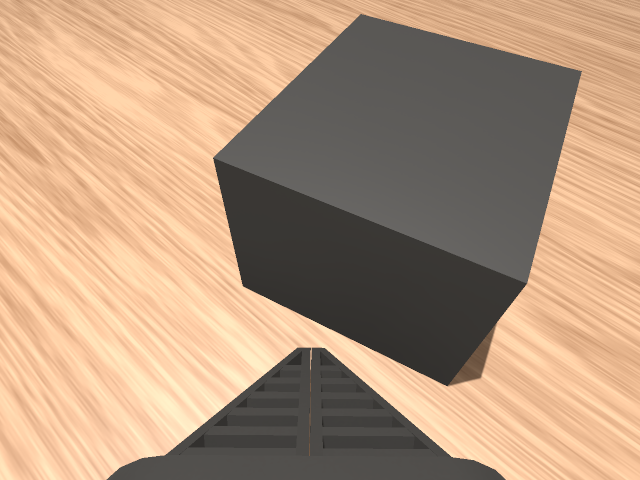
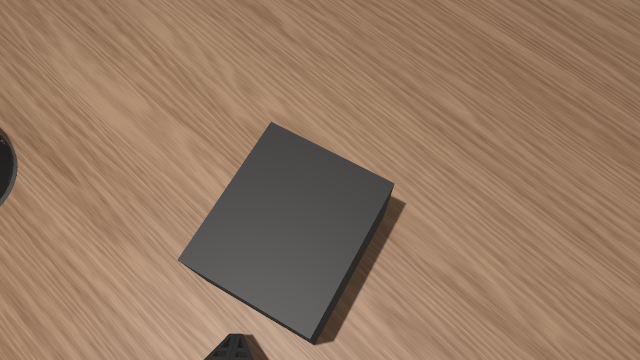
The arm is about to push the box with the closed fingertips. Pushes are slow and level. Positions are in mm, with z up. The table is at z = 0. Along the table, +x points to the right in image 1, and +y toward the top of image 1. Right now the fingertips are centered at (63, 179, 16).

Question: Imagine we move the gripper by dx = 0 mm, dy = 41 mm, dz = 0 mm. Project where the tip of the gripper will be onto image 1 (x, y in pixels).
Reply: (313, 259)

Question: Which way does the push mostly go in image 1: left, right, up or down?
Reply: up

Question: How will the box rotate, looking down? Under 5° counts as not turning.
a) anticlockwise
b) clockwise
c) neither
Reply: b
